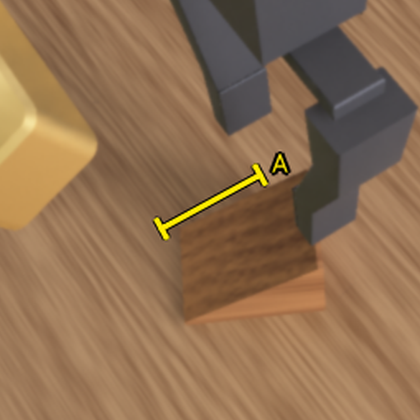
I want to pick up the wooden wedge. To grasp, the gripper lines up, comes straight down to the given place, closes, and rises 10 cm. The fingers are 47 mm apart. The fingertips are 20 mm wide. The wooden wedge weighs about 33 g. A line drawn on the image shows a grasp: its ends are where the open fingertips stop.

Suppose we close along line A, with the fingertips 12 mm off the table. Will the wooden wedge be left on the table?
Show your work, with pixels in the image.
Open fingertips: (161, 228) and (260, 174)
Way in: clear.
The fingers overlap it by 7 mm from their tips.
They meet a corner or a slope.
That's too steep for friction to hold.
Answer: Yes
